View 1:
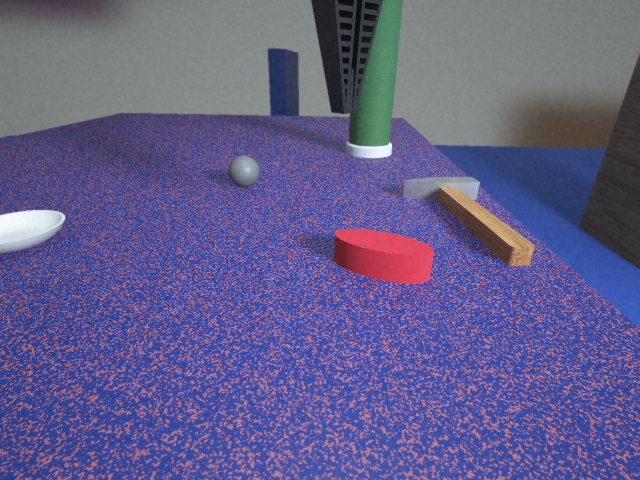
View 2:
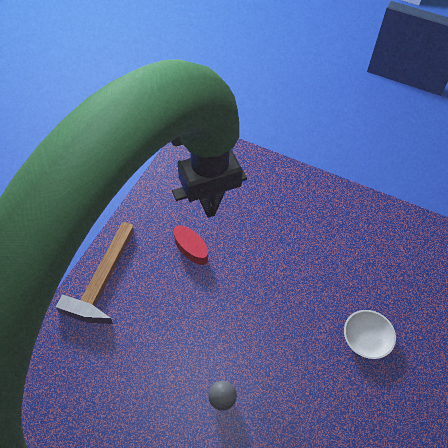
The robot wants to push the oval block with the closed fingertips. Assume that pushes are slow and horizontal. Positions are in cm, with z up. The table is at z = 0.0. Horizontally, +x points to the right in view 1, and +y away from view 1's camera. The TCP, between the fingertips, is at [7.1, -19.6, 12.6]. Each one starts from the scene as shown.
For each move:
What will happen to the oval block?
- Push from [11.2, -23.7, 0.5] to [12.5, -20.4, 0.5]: It slides, and turns counterclockwise by about 30° (seen from above).
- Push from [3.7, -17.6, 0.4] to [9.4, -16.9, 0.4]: It slides, and turns clockwise by about 25° (seen from above).
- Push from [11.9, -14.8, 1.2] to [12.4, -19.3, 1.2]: It slides, and turns clockwise by about 30° (seen from above).
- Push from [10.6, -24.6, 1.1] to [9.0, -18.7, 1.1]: It slides, and turns clockwise by about 30° (seen from above).
